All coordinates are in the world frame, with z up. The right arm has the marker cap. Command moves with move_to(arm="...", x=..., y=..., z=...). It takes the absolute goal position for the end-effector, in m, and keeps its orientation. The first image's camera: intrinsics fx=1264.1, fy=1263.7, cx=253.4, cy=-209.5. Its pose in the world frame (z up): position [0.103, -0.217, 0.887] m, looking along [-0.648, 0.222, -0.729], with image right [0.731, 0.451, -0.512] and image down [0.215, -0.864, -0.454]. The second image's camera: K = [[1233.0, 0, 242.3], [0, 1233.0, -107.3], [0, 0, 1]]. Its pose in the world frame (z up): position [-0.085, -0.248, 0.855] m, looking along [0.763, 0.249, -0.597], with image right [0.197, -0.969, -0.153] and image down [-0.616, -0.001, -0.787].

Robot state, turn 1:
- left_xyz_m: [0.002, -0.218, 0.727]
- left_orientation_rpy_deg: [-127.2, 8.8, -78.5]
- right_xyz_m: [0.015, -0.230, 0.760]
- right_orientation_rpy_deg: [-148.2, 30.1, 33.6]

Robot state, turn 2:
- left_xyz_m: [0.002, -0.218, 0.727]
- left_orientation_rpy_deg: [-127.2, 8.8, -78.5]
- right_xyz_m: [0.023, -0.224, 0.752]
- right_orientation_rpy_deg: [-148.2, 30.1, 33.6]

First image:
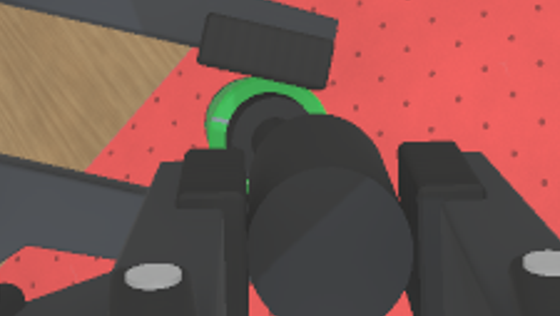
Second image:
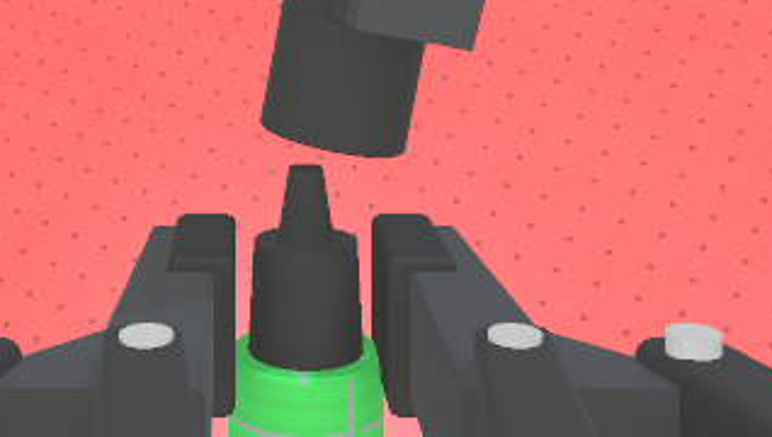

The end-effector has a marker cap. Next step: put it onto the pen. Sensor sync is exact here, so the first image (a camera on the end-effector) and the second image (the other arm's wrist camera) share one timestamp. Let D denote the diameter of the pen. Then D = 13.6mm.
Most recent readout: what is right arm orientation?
[-148.2, 30.1, 33.6]

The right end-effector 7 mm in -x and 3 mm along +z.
move_to(arm="right", x=0.016, y=-0.224, z=0.755)
